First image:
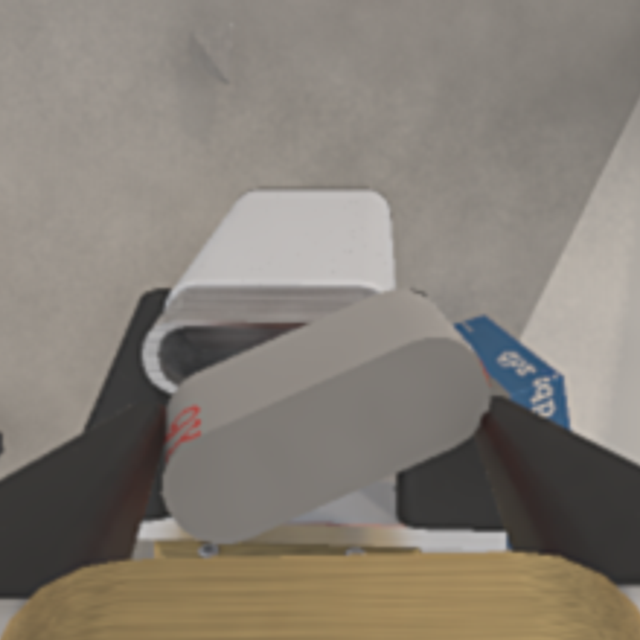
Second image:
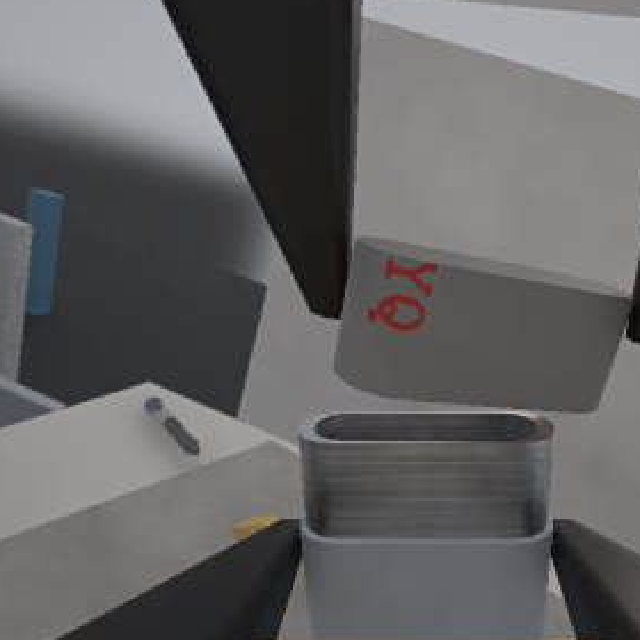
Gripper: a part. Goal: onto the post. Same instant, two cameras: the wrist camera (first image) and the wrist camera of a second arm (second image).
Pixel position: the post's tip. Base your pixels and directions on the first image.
(267, 359)
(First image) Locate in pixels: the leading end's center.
(308, 378)
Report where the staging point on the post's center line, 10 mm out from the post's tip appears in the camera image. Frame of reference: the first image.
(260, 382)
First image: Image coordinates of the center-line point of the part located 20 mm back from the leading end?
(325, 432)
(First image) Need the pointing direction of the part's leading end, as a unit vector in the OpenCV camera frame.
[-0.14, -0.27, 0.95]
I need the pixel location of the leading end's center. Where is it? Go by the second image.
(472, 386)
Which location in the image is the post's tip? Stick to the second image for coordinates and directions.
(426, 426)
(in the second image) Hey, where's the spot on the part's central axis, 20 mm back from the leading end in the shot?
(499, 285)
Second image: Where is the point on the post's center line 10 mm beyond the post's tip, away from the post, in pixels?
(426, 378)
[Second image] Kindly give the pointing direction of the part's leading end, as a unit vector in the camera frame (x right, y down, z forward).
[-0.22, 0.92, 0.33]
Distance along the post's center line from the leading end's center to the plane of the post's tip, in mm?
8.3 mm
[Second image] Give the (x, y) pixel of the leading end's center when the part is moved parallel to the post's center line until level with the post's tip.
(471, 426)
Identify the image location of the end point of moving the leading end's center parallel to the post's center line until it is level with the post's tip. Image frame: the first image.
(311, 359)
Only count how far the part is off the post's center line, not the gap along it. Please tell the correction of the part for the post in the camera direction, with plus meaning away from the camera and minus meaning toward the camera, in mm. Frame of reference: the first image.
+2.3 mm
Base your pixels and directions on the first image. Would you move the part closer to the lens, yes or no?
No
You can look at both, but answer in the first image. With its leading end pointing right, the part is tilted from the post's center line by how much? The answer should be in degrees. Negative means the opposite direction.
-12
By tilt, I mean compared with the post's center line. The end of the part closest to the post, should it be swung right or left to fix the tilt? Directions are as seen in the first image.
It should be swung right.
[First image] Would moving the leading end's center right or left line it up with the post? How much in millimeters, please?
left, 8.6 mm
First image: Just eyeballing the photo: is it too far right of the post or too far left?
It's too far right.
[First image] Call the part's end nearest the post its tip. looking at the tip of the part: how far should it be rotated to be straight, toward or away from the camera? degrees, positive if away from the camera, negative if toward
-4°
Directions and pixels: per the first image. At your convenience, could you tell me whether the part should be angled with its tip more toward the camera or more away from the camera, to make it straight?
Toward
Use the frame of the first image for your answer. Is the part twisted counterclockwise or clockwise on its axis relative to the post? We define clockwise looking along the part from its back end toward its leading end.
counterclockwise
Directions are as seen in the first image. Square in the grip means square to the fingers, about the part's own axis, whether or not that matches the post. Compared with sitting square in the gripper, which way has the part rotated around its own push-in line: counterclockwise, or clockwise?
It has rotated counterclockwise, by 21 degrees.
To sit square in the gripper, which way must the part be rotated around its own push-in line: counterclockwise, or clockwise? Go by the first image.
It must be rotated clockwise, by 21 degrees.
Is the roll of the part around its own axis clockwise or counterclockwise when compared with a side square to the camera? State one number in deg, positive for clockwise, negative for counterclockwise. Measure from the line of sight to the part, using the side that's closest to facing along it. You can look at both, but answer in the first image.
-6
